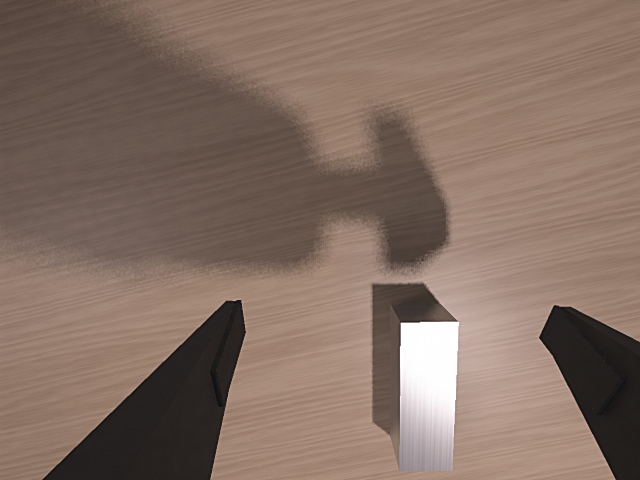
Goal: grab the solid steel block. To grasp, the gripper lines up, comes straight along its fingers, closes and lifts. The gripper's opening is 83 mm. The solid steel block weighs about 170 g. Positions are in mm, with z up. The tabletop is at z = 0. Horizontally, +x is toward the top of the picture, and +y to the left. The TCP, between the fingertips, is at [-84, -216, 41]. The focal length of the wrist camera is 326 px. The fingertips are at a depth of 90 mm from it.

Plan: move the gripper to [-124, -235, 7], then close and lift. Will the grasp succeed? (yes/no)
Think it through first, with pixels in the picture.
Open fingertips: [315, 377] and [523, 381]
Their height above the table: 7 mm
Way in: clear.
The fingers overlap it by 14 mm from their tips.
Width at the pads: 20 mm
Once gripped, the pads press on it head-on.
Weight: about 170 g
Center of mass: [420, 385]
The pads can hold that.
Answer: yes

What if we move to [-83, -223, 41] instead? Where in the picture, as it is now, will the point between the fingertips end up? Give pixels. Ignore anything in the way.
[419, 316]

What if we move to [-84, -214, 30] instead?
[379, 303]

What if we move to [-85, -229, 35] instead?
[433, 312]
